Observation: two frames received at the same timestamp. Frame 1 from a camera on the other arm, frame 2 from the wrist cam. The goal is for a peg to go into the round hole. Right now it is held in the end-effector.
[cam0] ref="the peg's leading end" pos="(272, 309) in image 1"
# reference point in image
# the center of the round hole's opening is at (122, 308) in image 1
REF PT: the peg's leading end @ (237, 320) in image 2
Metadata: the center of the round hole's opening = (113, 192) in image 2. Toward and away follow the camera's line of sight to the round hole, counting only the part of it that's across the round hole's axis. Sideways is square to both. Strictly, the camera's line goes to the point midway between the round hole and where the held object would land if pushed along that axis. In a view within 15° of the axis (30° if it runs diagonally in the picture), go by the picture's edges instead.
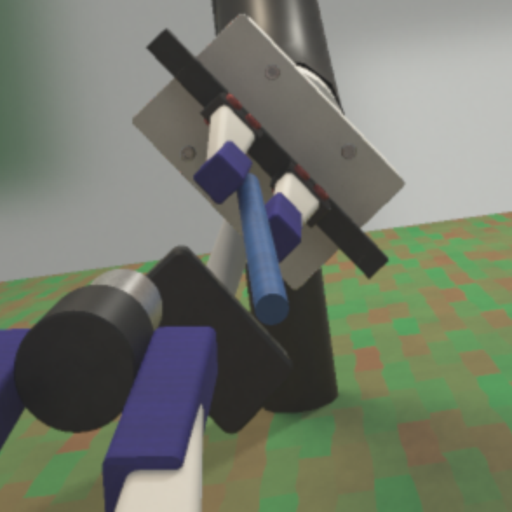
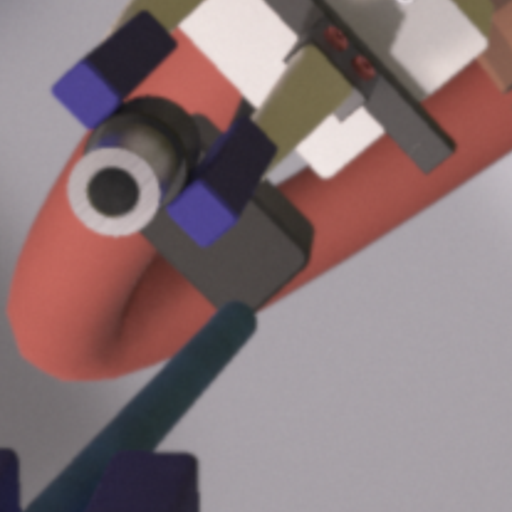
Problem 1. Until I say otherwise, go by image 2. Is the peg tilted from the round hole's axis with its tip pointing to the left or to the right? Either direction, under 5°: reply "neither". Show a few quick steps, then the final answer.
Tip at (237, 320)
30 mm back along its center line: (130, 438)
If it were straight, that would be at (196, 443)
The difference has a component of 60.5 px to the left
At about 10.21 px/mm, that's 60.5 / 10.21 = 5.9 mm
Its back end leans asin(5.9 / 30) = 11° that way, so its tip points to the right
Answer: Right
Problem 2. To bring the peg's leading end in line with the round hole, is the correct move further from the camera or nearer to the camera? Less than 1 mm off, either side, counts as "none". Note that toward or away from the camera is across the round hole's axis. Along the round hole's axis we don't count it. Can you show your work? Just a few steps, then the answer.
Tip at (237, 320), round hole at (113, 192)
Gap along the axis ≈ 8.9 mm
Pushed straight in, it lands at (246, 293)
Its miss has a component of 30.2 px further from the camera
Scale that way ≈ 7.4 px/mm
Offset = 30.2 / 7.4 = 4.1 mm
Answer: Nearer
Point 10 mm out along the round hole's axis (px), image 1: (137, 288)
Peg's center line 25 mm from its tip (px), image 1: (259, 244)
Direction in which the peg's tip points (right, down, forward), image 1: [0.14, 0.20, -0.97]
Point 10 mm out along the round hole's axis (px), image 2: (94, 217)
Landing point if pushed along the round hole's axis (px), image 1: (268, 328)
